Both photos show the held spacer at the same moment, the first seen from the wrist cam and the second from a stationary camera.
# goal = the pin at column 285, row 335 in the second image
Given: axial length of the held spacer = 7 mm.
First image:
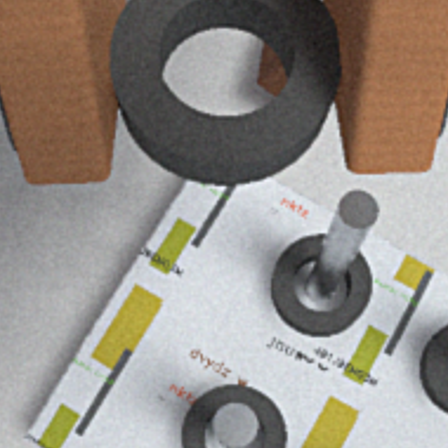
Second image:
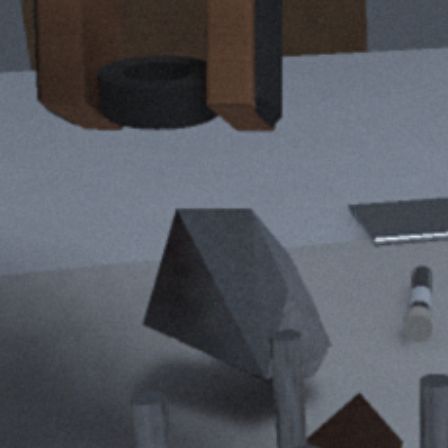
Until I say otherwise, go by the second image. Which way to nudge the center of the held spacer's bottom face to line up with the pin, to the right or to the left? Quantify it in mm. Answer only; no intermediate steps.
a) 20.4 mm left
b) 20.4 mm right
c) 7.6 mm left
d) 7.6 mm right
b
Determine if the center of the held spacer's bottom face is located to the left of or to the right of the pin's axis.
left
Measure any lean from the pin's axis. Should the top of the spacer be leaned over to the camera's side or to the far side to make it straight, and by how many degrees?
To the far side, 4 degrees.
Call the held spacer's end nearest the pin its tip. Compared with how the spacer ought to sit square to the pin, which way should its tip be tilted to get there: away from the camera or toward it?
Toward it
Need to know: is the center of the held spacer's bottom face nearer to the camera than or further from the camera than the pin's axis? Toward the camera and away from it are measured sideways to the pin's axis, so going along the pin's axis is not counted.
further
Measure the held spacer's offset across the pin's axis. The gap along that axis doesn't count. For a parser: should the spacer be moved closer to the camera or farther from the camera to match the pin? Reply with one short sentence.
It should be moved closer to the camera.
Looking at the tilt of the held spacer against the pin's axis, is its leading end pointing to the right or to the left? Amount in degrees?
1° left
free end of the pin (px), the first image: (358, 209)
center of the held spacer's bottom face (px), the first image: (224, 83)
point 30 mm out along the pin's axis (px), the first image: (396, 131)
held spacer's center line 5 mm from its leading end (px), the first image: (225, 62)
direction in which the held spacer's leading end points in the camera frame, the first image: [-0.09, 0.28, 0.96]
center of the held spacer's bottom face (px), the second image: (162, 112)
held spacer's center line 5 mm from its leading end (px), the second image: (159, 84)
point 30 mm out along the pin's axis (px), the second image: (276, 188)
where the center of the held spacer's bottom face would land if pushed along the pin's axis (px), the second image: (185, 333)
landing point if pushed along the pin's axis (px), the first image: (225, 216)
